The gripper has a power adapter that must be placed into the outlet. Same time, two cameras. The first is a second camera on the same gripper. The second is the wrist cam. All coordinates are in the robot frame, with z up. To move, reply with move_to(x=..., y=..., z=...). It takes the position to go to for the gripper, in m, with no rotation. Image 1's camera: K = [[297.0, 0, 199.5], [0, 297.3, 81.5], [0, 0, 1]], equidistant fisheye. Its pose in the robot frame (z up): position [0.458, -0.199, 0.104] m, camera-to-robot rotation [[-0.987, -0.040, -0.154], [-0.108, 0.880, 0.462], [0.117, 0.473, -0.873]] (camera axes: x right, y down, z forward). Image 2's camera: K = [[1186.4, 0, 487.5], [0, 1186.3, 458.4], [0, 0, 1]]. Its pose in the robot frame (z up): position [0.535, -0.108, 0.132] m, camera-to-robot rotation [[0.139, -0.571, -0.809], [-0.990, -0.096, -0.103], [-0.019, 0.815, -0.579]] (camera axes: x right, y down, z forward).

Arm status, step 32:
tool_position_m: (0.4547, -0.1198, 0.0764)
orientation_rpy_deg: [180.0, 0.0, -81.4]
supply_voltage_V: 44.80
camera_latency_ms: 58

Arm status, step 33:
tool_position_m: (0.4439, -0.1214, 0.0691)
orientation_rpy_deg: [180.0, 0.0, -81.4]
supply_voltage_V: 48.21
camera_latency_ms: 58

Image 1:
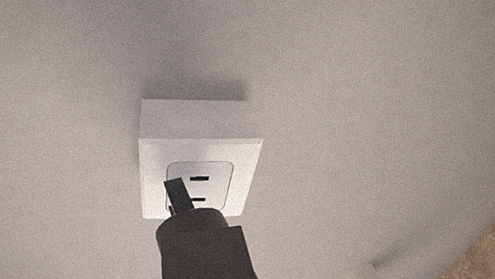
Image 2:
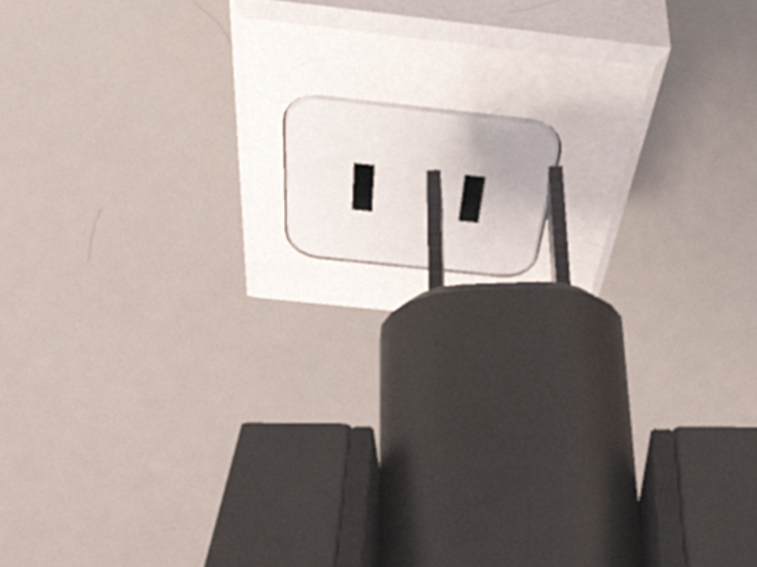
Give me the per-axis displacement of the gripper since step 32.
(-0.0108, -0.0016, -0.0073)

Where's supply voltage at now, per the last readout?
48.21 V

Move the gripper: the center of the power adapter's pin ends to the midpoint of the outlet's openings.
move_to(x=0.4338, y=-0.1137, z=0.0609)
